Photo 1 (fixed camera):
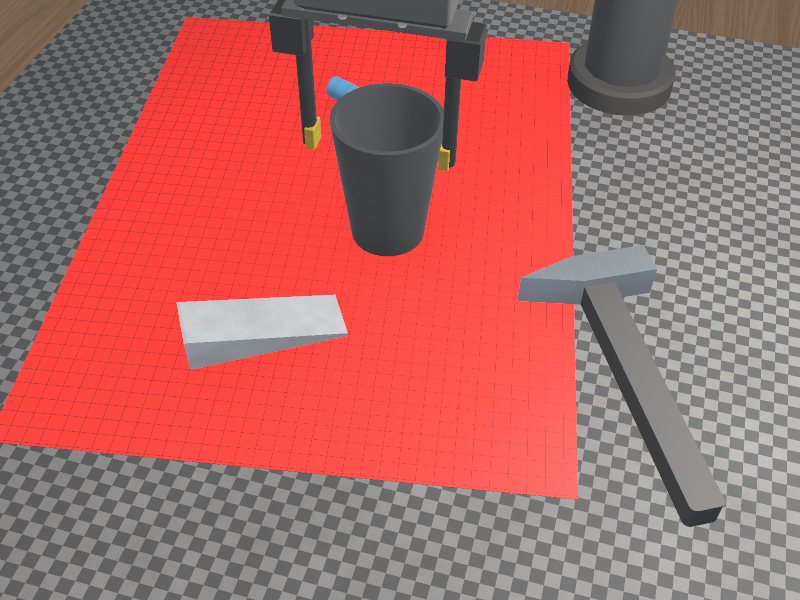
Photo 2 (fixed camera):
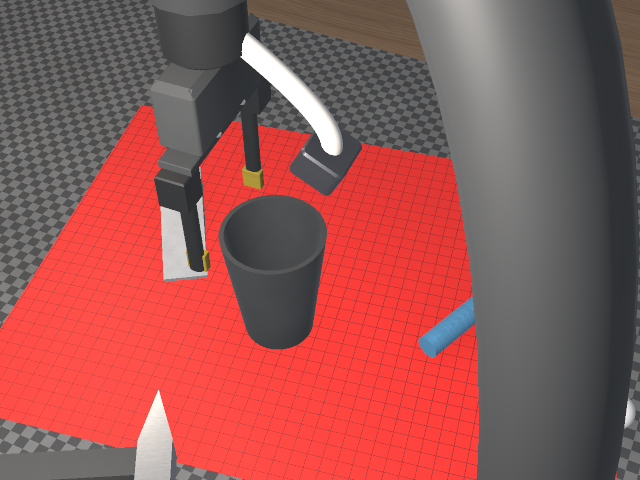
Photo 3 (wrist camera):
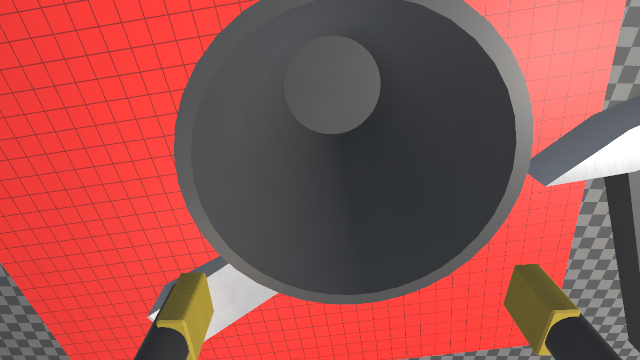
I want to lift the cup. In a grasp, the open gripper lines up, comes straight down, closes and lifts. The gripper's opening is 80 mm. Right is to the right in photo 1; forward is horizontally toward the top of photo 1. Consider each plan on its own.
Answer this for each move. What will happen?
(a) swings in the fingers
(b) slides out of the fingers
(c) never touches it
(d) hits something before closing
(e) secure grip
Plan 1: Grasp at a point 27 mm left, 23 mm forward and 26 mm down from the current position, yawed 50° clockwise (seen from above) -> b
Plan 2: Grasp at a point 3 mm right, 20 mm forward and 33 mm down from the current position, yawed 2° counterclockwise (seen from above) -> e
